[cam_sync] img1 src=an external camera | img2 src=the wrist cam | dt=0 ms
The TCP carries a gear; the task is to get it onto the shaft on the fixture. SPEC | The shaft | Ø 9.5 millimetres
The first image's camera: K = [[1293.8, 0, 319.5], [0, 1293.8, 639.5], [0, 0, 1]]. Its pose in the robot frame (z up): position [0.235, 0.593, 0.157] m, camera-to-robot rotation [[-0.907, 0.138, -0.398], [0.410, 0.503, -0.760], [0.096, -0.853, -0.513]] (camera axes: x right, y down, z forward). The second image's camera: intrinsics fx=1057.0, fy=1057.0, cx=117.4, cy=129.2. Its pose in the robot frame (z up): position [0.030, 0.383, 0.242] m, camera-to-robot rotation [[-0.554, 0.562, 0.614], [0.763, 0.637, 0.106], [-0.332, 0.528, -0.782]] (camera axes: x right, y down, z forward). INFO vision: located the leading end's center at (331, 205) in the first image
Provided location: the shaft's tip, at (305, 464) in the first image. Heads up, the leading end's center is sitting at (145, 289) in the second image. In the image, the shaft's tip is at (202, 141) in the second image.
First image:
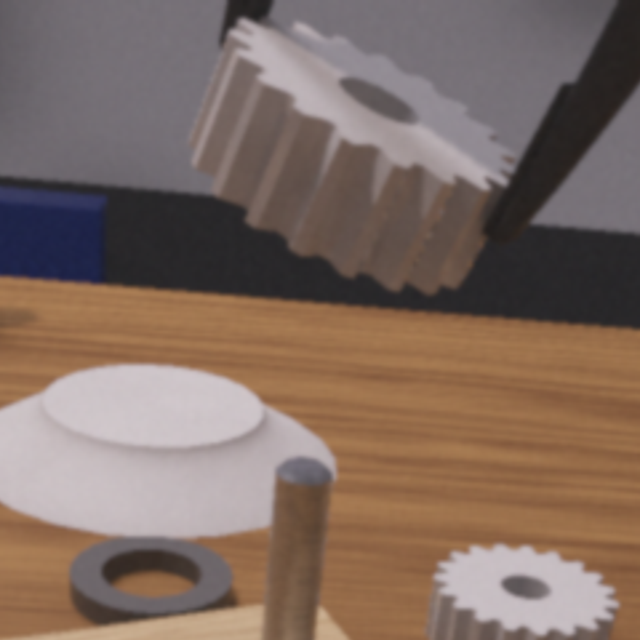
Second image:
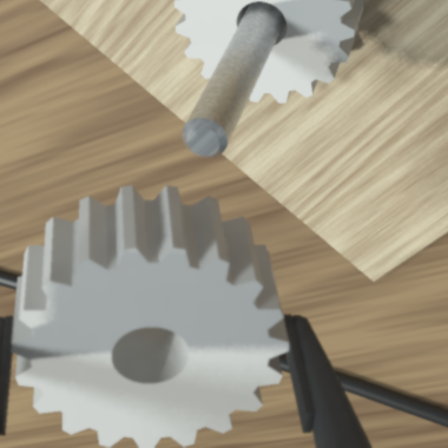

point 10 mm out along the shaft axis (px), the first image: (310, 406)
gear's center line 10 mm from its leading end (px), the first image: (361, 140)
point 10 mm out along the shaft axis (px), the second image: (188, 169)
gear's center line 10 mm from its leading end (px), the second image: (148, 330)
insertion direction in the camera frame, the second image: [0.33, -0.53, 0.78]
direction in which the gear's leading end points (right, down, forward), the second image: [-0.02, -0.54, 0.84]
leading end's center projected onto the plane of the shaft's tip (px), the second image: (210, 154)
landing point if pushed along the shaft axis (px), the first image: (305, 473)
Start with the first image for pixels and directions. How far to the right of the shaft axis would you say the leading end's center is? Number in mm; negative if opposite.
0.2
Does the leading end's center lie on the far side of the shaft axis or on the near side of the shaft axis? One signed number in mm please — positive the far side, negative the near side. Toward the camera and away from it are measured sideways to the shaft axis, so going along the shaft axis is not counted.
-3.3
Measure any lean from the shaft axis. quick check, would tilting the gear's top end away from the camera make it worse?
no
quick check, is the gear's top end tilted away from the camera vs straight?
no
